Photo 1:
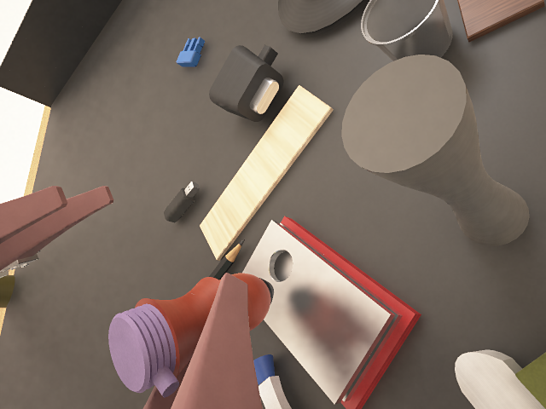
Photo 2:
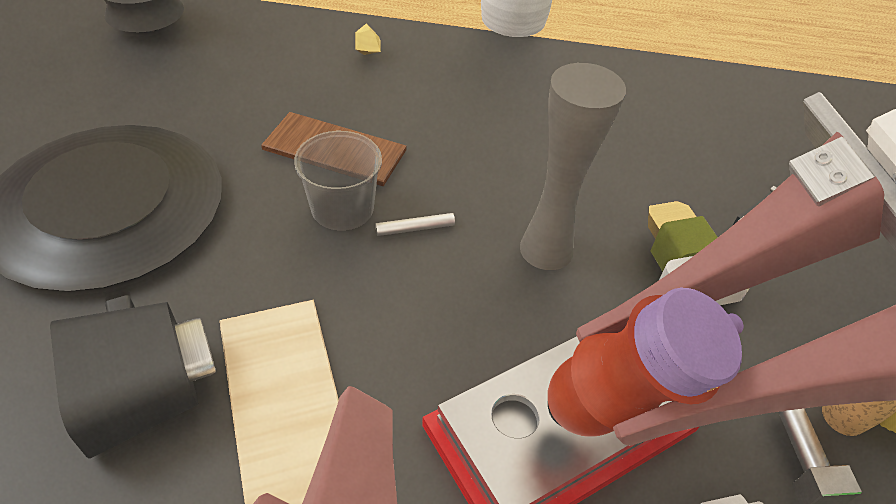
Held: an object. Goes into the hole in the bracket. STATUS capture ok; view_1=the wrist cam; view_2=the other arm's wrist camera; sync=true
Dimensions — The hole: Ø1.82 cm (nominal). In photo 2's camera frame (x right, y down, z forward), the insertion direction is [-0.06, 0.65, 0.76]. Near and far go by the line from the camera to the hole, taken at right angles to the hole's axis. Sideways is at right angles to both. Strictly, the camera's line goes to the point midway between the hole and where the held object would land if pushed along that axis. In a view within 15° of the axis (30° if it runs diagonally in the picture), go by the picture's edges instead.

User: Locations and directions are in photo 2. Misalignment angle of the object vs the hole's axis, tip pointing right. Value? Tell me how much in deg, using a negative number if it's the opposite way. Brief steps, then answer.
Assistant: Tip at [559, 411]
50 mm back along its center line: [642, 366]
If it were straight, that would be at [587, 336]
The difference has a component of 61.1 px right
At about 3.29 px/mm, that's 61.1 / 3.29 = 18.6 mm
Its tail end leans asin(18.6 / 50) = 22° that way, so its tip points left
So: -22
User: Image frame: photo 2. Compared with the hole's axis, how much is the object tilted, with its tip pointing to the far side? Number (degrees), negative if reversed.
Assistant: 2
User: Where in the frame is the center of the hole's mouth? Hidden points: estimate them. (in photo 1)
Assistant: [280, 265]
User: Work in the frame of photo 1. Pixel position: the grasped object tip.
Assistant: [267, 289]
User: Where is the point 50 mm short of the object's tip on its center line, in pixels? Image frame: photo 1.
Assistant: [189, 325]
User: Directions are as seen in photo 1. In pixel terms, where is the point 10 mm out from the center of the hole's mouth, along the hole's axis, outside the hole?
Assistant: [268, 262]
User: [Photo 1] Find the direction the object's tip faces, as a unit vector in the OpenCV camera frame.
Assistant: [0.64, -0.10, 0.76]
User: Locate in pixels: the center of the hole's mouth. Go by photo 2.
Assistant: [515, 415]
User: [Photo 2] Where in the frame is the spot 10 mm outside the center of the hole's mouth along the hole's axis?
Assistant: [519, 403]
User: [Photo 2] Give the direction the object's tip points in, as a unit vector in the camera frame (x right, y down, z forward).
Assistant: [-0.39, 0.47, 0.80]
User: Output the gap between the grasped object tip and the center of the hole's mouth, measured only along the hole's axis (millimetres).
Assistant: 12.1 mm
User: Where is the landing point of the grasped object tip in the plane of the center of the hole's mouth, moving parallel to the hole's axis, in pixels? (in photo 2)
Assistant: [553, 425]
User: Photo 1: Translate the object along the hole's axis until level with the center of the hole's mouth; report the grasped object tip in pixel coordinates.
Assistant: [282, 291]
